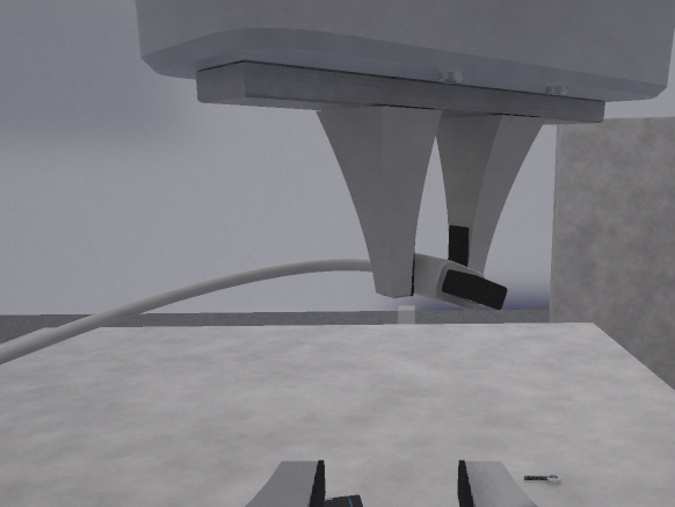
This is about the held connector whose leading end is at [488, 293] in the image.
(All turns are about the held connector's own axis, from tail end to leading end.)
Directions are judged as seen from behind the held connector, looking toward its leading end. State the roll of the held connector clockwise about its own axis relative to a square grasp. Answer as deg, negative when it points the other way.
-21
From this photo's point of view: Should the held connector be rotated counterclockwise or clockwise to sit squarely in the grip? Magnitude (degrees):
counterclockwise, 21 deg
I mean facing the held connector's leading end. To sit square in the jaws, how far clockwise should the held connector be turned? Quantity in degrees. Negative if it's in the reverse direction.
-21
